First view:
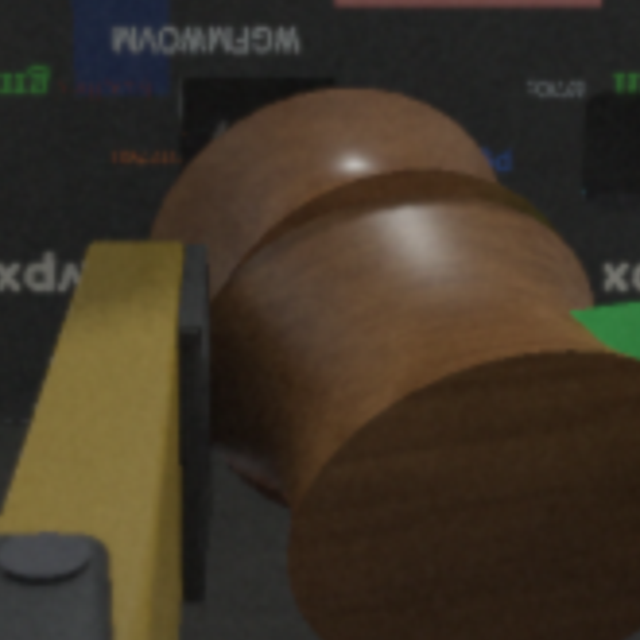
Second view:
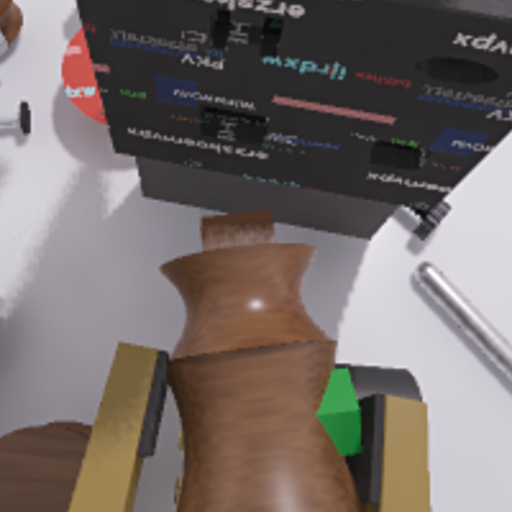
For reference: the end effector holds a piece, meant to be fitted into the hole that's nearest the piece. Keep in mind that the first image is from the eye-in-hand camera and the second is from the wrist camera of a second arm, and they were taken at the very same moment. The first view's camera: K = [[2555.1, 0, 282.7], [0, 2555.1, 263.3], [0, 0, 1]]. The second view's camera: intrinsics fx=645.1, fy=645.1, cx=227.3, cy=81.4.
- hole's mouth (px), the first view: (257, 152)
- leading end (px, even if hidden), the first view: (300, 222)
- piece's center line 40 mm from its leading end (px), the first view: (485, 475)
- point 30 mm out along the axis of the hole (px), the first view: (254, 286)
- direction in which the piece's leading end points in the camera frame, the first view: [-0.29, -0.42, 0.86]
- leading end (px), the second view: (234, 221)
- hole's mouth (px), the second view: (233, 126)
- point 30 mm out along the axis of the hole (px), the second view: (204, 276)
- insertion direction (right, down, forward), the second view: [0.18, -0.85, 0.50]
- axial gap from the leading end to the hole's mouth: 20 mm
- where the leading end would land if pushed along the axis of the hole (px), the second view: (250, 127)
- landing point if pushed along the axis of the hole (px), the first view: (298, 139)

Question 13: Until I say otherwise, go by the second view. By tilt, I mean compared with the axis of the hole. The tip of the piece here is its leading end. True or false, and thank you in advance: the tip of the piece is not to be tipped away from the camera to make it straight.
False

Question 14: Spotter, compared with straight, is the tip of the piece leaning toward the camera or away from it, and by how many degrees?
Toward the camera, 4°

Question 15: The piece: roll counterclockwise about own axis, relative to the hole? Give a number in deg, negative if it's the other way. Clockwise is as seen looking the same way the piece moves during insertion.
0

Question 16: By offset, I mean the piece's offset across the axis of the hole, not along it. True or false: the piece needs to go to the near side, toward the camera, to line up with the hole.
False

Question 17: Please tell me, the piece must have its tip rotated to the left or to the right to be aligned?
To the right.
